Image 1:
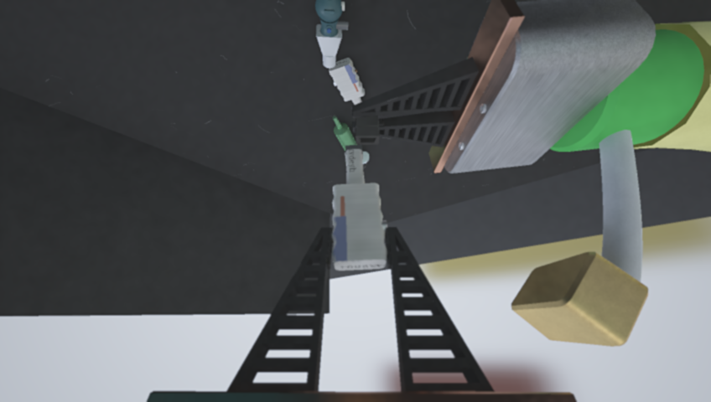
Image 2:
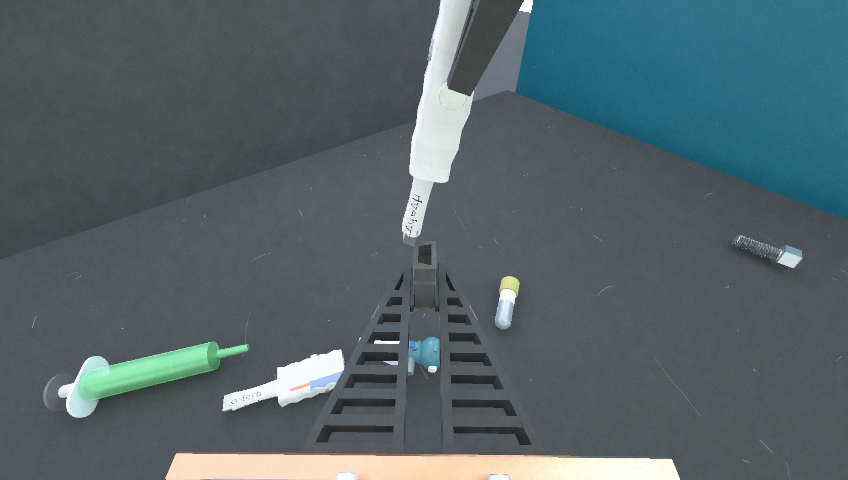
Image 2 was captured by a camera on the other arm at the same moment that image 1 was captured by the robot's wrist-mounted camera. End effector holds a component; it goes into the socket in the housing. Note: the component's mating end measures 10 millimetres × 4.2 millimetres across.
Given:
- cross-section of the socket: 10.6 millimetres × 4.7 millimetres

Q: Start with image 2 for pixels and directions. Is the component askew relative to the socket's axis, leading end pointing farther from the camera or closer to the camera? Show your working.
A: If it were straight, the component would be seen about 48° from end-on
It's seen about 46° from end-on
Its back end leans 48 - 46 = 2° closer to the camera, so its leading end points farther from the camera
=> Farther

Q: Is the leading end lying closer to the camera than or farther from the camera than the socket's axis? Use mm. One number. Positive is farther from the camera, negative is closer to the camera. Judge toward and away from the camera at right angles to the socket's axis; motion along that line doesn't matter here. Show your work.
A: Image 2: leading end at (409, 236), socket at (424, 254)
Image 1: leading end at (353, 147), socket at (367, 140)
Let g be the gap along the axis, d the offset away from image 2's camera, and s the offset to the right in image 2
s ≈ -5.6 mm
In image 2 it looks 6.4 mm out along the axis: 0.7 g + 0.71 d + 0.03 s = 6.4
In image 1 it looks -8.5 mm across the axis (right is positive): -1.0 d + 0.01 s = -8.5
Solving: g = 0.8 mm, d = 8.4 mm
=> 8.4

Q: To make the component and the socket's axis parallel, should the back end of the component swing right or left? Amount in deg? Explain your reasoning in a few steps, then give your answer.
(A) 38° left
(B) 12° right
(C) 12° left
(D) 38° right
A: Leading end at (409, 236)
50 mm back along its center line: (442, 103)
If it were straight, that would be at (403, 95)
The difference has a component of 38.7 px right
At about 3.81 px/mm, that's 38.7 / 3.81 = 10.2 mm
Its back end leans asin(10.2 / 50) = 12° that way, so its leading end points left
=> C

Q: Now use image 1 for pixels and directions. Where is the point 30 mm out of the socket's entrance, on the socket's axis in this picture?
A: (368, 184)

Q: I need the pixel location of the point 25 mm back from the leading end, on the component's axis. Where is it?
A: (355, 177)

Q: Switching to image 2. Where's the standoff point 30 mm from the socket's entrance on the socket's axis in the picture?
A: (425, 180)

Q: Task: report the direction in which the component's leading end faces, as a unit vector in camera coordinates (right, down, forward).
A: [-0.21, 0.69, 0.70]

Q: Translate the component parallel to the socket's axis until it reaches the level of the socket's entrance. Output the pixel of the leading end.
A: (409, 238)

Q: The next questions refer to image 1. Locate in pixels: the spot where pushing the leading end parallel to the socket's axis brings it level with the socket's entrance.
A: (353, 146)

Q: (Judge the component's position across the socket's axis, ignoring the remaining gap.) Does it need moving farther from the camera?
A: No.

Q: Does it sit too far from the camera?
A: Yes.
